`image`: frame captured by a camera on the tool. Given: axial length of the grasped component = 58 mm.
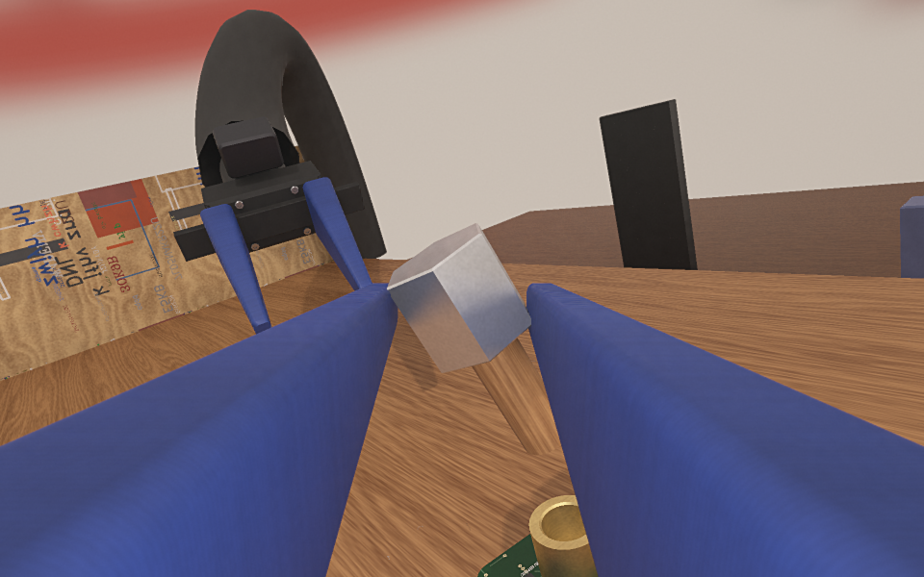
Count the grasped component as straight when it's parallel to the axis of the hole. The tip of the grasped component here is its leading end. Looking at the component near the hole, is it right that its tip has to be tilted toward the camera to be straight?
Yes
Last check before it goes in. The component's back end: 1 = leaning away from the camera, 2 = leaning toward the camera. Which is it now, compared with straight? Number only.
2
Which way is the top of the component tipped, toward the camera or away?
toward
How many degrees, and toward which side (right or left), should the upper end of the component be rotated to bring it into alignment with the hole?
17° to the right
